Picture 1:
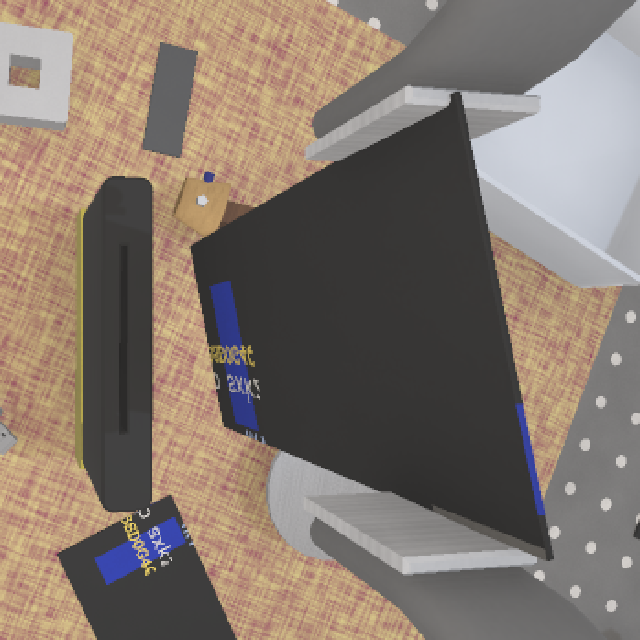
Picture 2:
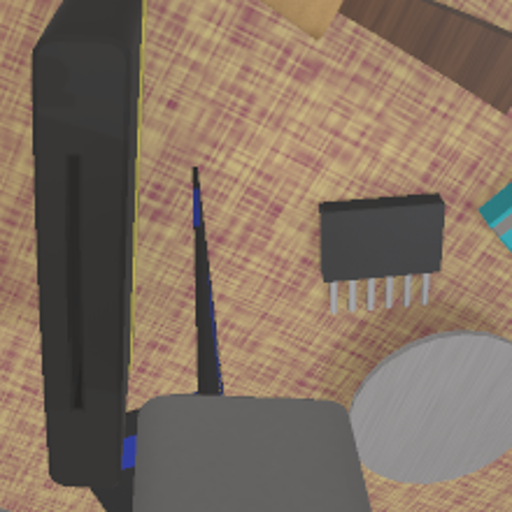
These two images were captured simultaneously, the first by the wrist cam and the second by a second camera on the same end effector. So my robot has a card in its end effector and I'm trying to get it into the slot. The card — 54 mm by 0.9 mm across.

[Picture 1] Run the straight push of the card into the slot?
Not yet. Swing the card's tail end 2.7 degrees toward the bottom of the picture, pivoting on its tip. Turn it 10.2 degrees clockwise, as seen from its tail end. Shift the card 3.6 mm toward the bottom of the picture and 24.1 mm to the near side. Then push it straight in.

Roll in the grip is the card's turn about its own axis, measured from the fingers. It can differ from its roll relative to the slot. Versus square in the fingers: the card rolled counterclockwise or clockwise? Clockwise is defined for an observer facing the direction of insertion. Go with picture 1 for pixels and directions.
Counterclockwise
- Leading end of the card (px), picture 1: [207, 335]
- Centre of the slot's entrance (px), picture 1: [124, 338]
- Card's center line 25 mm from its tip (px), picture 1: [247, 334]
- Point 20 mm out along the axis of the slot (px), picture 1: [142, 341]
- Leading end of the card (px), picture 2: [211, 308]
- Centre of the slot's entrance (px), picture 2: [75, 297]
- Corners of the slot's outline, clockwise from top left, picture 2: [68, 160], [79, 161], [81, 408], [73, 408]
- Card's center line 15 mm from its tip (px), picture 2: [214, 357]
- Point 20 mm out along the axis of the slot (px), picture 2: [61, 367]
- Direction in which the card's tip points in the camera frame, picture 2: [0.01, -0.49, 0.87]
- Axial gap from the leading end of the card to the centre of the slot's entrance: 2.7 mm
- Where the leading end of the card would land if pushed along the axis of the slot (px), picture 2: [211, 299]
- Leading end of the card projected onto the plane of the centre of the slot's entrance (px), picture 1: [204, 335]

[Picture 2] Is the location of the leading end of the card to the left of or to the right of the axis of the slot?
Right

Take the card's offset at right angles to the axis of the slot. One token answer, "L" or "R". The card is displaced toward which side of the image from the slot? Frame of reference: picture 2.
R
